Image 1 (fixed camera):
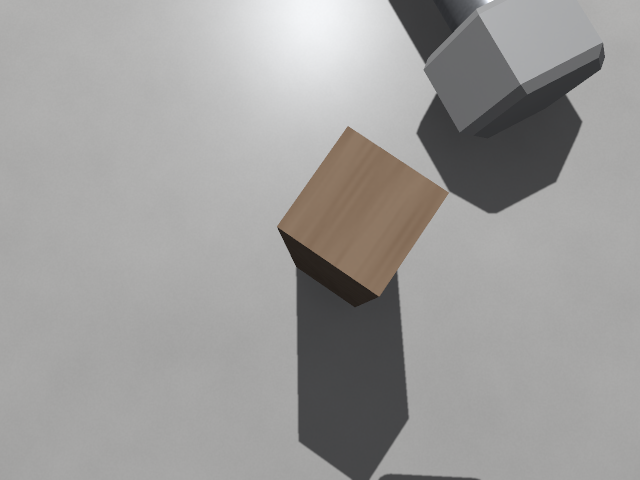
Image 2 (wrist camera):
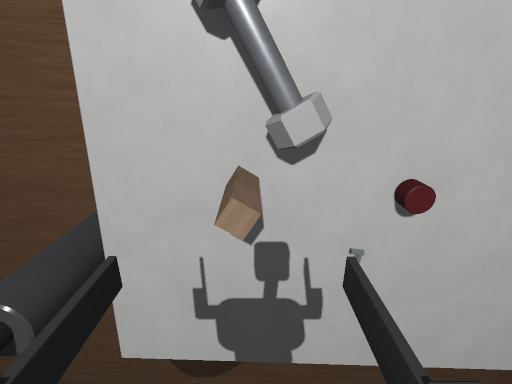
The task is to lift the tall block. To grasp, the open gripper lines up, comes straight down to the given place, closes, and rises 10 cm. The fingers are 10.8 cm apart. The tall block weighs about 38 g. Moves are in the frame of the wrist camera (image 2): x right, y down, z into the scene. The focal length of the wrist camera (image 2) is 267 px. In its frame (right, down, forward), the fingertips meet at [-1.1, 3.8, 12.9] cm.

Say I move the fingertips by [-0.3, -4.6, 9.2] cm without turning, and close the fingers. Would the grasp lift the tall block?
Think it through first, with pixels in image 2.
Open fingertips: [172, 181] and [303, 182]
Their height above the table: 6.5 cm
Way in: clear.
The fingers overlap it by 2.8 cm from their tips.
They meet a corner or a slope.
That's too steep for friction to hold.
Answer: No.

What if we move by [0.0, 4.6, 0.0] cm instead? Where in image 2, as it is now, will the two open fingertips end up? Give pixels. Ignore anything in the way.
[120, 366] and [343, 366]

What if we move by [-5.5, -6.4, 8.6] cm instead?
[106, 159] and [240, 160]

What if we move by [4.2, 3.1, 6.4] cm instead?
[224, 287] and [372, 287]

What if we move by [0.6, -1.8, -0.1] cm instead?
[131, 234] and [356, 234]

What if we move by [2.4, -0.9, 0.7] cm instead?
[174, 249] and [386, 249]

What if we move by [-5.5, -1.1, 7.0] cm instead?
[94, 228] and [240, 228]

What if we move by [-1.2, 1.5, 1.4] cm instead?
[112, 290] and [313, 290]

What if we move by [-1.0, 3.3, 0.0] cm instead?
[100, 339] and [323, 339]
